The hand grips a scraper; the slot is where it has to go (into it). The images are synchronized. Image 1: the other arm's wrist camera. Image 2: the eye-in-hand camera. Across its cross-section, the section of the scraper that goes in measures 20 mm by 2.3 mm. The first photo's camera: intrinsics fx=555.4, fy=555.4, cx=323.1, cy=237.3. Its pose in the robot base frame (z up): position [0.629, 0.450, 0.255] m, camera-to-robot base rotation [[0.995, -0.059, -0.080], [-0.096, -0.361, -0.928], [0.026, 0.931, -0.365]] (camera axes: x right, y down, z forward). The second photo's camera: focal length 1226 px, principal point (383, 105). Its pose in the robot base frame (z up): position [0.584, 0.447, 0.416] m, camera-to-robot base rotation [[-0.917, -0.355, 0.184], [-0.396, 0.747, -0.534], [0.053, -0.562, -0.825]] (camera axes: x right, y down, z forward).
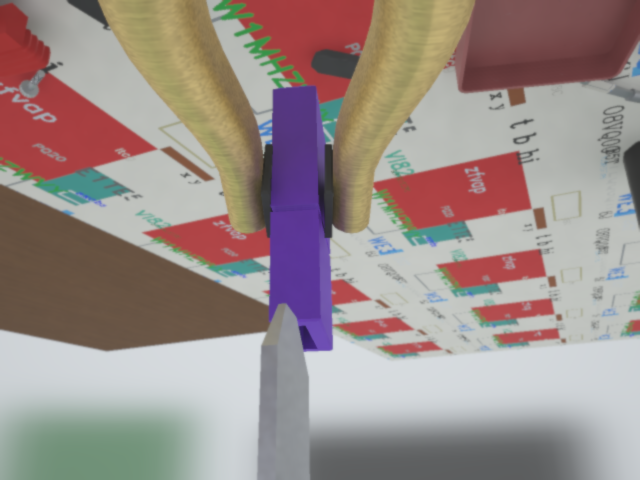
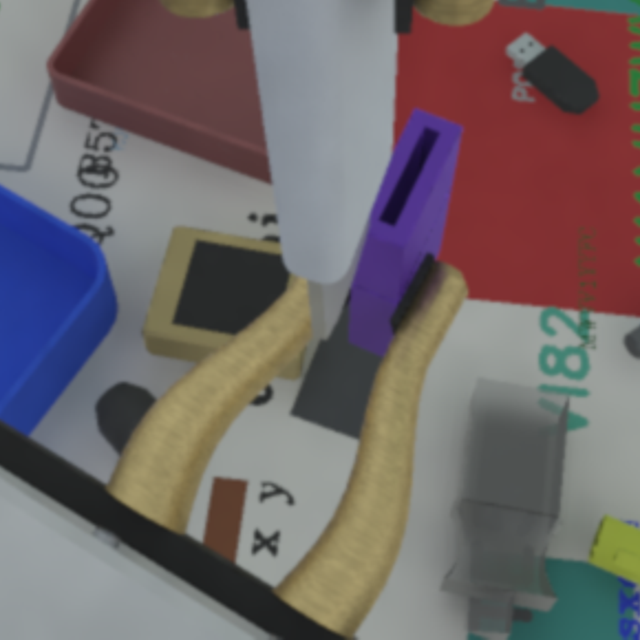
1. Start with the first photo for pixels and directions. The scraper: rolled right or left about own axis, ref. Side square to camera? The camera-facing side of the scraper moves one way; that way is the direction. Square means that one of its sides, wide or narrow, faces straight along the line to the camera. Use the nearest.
left

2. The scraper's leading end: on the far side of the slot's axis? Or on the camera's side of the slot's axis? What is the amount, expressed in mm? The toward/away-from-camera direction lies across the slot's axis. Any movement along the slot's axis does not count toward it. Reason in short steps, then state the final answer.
The first photo: tip at (287, 311), slot at (304, 338)
The second photo: tip at (342, 298), slot at (410, 175)
Let g be the gap along the axis, d the offset away from the first photo's camera, and s the offset to the right in the first photo
s ≈ -2.9 mm
In the first photo it looks -4.2 mm out along the axis: 0.98 g + 0.22 d = -4.2
In the second photo it looks -21.2 mm out along the axis: 0.5 g + 0.79 d + 0.36 s = -21.2
Solving: g = 1.7 mm, d = -26.6 mm
=> camera's side, 26.6 mm

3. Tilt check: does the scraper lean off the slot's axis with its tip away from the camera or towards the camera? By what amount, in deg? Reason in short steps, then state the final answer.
If it were straight, the scraper would be seen about 75° from end-on
It's seen about 71° from end-on
Its rear end leans 75 - 71 = 4° towards the camera, so its tip points away from the camera
=> away, 4°

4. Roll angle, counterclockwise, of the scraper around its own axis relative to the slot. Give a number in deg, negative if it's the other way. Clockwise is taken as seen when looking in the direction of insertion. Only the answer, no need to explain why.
5

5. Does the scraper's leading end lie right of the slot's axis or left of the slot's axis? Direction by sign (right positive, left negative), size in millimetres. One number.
-2.9

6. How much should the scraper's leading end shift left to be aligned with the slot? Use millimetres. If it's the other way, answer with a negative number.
-2.9
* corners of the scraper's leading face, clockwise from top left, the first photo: (278, 303), (286, 303), (296, 317), (289, 318)
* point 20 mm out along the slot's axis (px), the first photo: (305, 445)
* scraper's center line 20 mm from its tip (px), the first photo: (286, 449)
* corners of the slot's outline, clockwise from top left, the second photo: (424, 126), (440, 132), (394, 227), (378, 220)
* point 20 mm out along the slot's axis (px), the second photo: (417, 113)
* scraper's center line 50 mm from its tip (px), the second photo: (336, 156)
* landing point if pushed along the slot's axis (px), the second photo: (342, 302)
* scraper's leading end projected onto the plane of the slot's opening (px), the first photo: (287, 300)

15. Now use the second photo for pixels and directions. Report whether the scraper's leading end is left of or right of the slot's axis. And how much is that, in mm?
left, 9.6 mm

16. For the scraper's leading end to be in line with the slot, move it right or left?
right
